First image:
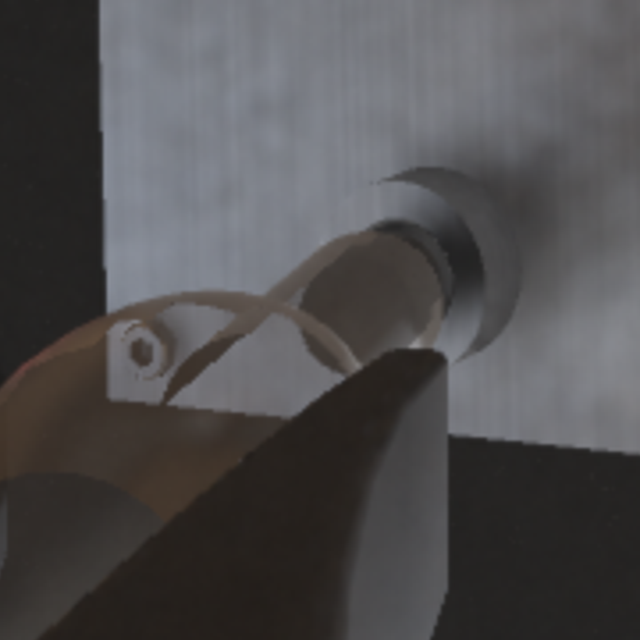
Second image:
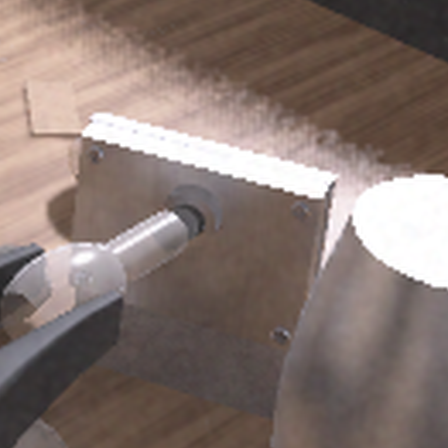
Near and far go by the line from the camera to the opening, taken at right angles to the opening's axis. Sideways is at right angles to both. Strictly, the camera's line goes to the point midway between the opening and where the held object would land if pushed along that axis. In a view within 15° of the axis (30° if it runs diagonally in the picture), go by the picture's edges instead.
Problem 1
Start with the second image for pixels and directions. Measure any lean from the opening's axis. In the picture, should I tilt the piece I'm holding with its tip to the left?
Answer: Yes
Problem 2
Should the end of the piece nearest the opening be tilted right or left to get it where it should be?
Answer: left
